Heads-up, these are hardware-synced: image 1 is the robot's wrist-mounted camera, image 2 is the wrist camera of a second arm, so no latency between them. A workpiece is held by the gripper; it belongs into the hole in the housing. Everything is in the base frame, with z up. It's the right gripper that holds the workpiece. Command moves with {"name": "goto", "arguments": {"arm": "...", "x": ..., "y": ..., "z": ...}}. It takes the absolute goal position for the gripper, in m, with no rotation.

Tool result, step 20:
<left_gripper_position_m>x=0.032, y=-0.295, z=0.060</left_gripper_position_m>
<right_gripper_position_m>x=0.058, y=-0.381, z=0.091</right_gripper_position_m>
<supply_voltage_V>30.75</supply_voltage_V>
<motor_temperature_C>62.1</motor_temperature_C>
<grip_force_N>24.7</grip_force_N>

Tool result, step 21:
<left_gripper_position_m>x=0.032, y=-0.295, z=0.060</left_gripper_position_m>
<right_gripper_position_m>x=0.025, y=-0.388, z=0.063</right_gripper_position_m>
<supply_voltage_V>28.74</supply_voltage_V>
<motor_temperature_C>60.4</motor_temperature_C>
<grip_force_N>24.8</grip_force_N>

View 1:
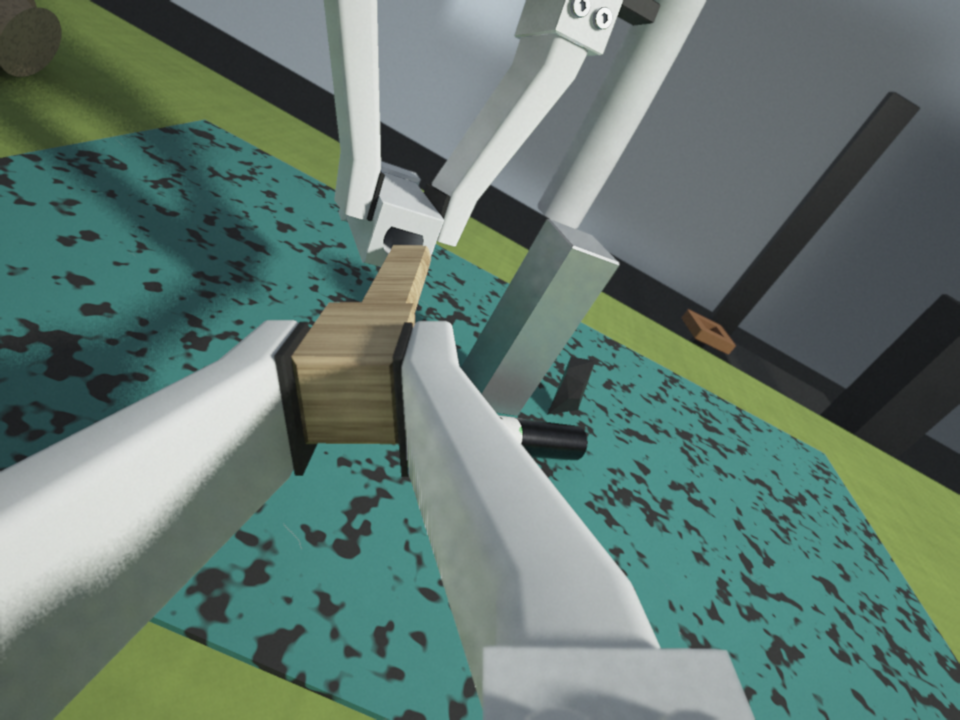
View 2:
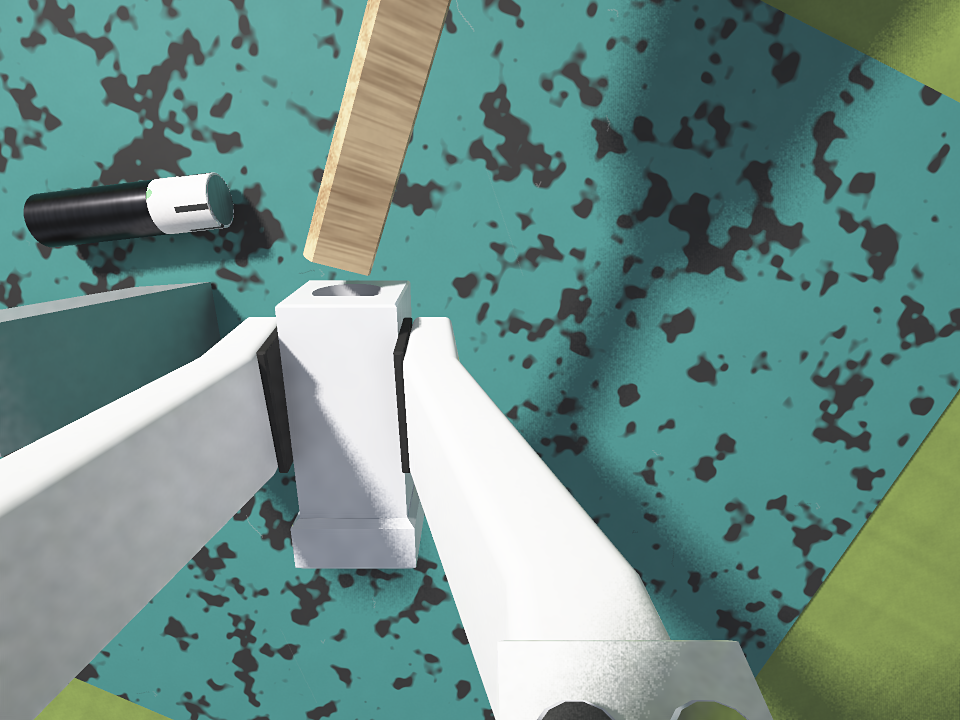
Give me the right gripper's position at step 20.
x=0.058, y=-0.381, z=0.091
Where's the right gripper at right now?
x=0.025, y=-0.388, z=0.063
